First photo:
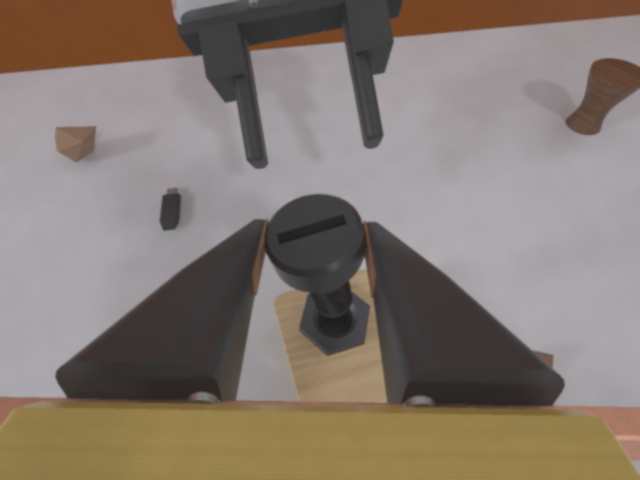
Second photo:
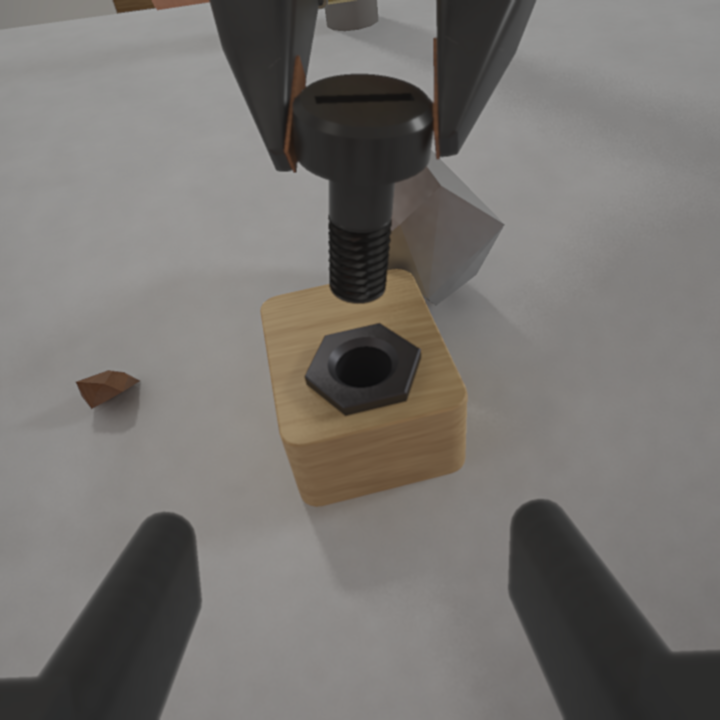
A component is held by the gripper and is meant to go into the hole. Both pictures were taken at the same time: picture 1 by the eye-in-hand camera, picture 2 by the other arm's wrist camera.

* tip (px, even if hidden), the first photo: (333, 299)
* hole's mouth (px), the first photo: (335, 316)
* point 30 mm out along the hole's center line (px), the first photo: (336, 287)
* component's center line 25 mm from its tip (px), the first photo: (324, 270)
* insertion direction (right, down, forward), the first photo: [0.02, 0.57, 0.82]
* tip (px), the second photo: (357, 286)
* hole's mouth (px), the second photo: (362, 361)
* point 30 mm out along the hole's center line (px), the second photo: (350, 282)
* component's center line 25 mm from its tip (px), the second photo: (360, 205)
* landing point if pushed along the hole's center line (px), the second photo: (367, 353)
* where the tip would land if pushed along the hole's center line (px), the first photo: (333, 323)
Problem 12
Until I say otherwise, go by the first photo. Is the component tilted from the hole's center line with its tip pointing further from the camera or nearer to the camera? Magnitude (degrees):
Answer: 1 deg further
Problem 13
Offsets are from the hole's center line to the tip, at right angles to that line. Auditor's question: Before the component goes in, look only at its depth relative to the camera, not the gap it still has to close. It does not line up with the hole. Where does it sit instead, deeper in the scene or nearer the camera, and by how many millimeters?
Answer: Nearer the camera, 4 mm
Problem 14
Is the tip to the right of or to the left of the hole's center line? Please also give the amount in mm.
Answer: 1 mm left
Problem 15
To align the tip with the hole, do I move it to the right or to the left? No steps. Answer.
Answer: right
